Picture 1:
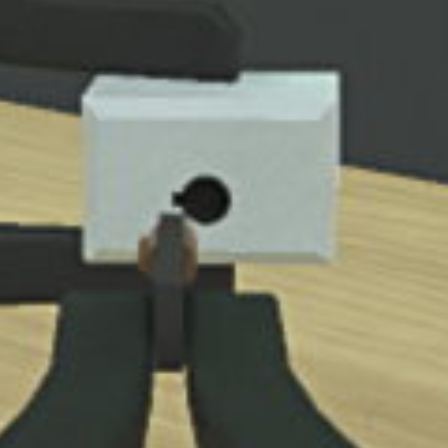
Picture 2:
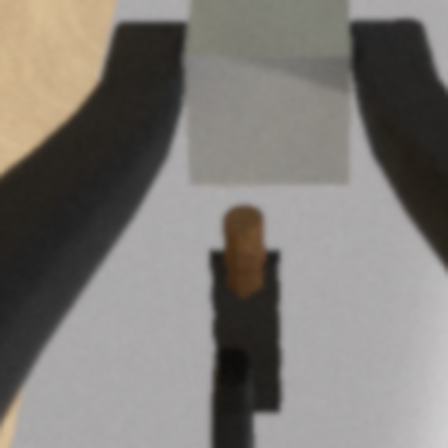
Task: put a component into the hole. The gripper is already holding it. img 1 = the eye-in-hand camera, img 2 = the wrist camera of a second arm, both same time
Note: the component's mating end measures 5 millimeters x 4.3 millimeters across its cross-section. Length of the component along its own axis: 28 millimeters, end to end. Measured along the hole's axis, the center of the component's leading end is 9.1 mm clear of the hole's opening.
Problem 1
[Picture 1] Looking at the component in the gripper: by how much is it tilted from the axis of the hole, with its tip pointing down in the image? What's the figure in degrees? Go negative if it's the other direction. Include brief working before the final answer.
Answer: Tip at (172, 240)
20 mm back along its center line: (169, 300)
If it were straight, that would be at (150, 300)
The difference has a component of 0.4 px up in the image
At about 12.38 px/mm, that's 0.4 / 12.38 = 0.0 mm
Its back end leans asin(0.0 / 20) = 0° that way
Final answer: 0

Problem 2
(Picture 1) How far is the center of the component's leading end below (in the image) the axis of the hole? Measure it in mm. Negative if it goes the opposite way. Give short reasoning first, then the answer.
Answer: Tip at (172, 240), hole at (205, 200)
Gap along the axis ≈ 9.1 mm
Pushed straight in, it lands at (180, 217)
Its miss has a component of 17.5 px down in the image
Scale that way ≈ 10.77 px/mm
Offset = 17.5 / 10.77 = 1.6 mm
Final answer: 1.6

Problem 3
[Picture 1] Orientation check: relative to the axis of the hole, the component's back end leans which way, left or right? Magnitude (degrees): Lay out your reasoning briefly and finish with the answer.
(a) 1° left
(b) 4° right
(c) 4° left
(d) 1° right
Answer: Tip at (172, 240)
20 mm back along its center line: (169, 300)
If it were straight, that would be at (150, 300)
The difference has a component of 19.2 px right
At about 12.66 px/mm, that's 19.2 / 12.66 = 1.5 mm
Its back end leans asin(1.5 / 20) = 4° that way, so its tip points left
Final answer: b

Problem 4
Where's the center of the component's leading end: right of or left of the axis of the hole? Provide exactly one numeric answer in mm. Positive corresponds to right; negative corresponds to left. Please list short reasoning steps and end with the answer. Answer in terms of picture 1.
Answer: Tip at (172, 240), hole at (205, 200)
Gap along the axis ≈ 9.1 mm
Pushed straight in, it lands at (180, 217)
Its miss has a component of 24.8 px left
Scale that way ≈ 10.93 px/mm
Offset = 24.8 / 10.93 = 2.3 mm
Final answer: -2.3
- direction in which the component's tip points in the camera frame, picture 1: [0.03, -0.23, 0.97]
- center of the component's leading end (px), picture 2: (243, 217)
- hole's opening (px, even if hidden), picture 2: (258, 131)
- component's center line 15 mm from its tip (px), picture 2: (246, 323)
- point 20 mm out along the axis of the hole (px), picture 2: (261, 286)
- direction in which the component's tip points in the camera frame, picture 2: [-0.02, -0.84, -0.55]
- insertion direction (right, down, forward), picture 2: [-0.01, -0.87, -0.48]
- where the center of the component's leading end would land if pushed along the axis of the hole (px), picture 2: (241, 144)
